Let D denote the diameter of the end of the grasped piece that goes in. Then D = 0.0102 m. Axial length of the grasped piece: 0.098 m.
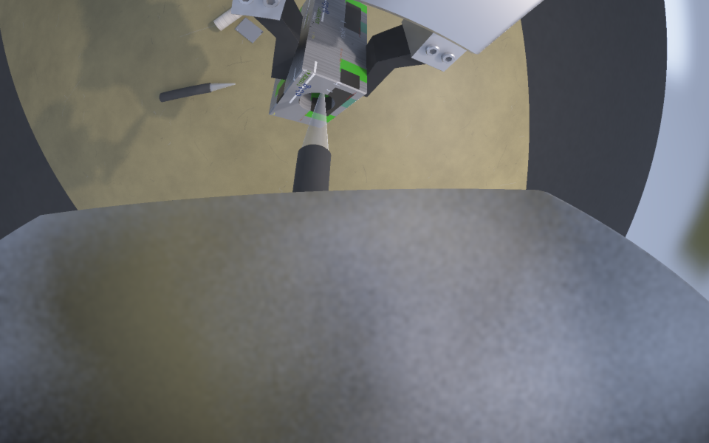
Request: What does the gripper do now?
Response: Swing the grasped piece's tail end 11° away from the camera, pivoting on its tip. Shift the grasped piece 8 mm away from the camera. Then push it straight in.
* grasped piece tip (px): (322, 94)
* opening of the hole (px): (316, 102)
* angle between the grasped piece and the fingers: 49°
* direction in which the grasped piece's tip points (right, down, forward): [0.03, -0.95, 0.32]

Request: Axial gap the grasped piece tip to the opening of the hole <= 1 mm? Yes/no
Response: yes
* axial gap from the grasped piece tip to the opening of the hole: 0 mm
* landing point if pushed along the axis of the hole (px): (322, 93)
